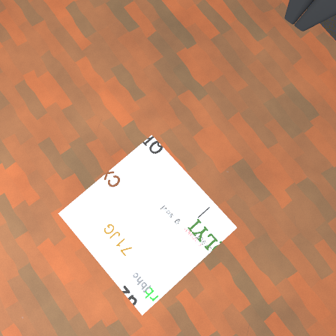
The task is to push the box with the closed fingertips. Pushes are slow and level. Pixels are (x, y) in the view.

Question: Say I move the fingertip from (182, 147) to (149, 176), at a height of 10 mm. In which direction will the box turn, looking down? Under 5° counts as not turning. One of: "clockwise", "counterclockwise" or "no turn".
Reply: counterclockwise
